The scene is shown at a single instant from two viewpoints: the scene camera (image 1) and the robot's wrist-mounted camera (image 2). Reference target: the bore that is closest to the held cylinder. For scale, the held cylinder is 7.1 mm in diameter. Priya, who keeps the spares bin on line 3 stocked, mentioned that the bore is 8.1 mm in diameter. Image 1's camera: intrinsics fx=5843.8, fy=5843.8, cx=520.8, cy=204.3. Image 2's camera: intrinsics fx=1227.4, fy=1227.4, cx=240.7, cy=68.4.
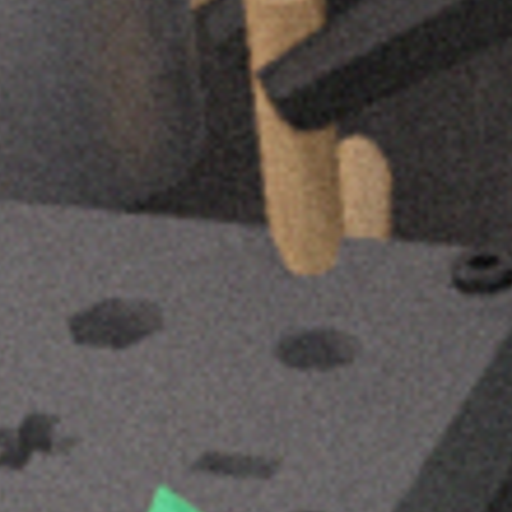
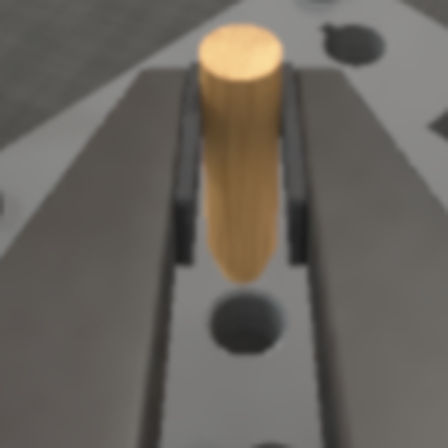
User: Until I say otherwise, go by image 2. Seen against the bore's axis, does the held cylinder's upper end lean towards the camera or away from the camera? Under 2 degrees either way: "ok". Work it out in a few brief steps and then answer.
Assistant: If it were straight, the held cylinder would be seen about 38° from end-on
It's seen about 38° from end-on
Its upper end leans 38 - 38 = 0°
So: ok
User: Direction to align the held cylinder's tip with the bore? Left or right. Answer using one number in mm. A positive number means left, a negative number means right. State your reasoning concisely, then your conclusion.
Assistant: Lower end at [242, 266], bore at [246, 322]
Gap along the axis ≈ 9.3 mm
Pushed straight in, it lands at [242, 320]
Its miss has a component of 4.1 px left
Scale that way ≈ 9.27 px/mm
Offset = 4.1 / 9.27 = 0.4 mm
So: -0.4
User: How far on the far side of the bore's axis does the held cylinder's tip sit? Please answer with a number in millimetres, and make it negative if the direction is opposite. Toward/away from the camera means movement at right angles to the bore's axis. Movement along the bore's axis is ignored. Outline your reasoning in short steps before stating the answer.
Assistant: Image 2: lower end at [242, 266], bore at [246, 322]
Image 1: lower end at [311, 263], bore at [320, 345]
Let g be the gap along the axis, d the offset away from image 2's camera, and s the offset to the right in image 2
s ≈ -0.4 mm
In image 2 it looks 5.6 mm out along the axis: 0.59 g + 0.81 d = 5.6
In image 1 it looks 7.8 mm out along the axis: 0.86 g - 0.18 d + 0.47 s = 7.8
Solving: g = 9.3 mm, d = 0.1 mm
So: 0.1
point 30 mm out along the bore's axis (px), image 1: [290, 66]
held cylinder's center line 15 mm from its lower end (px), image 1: [297, 123]
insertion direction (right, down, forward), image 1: [0.08, 0.87, 0.49]
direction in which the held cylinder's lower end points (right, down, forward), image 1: [0.07, 0.87, 0.49]
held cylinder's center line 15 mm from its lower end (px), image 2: [241, 166]
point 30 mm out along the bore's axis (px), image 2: [247, 125]
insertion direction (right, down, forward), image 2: [0.00, 0.74, 0.67]
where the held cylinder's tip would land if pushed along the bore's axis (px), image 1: [320, 347]
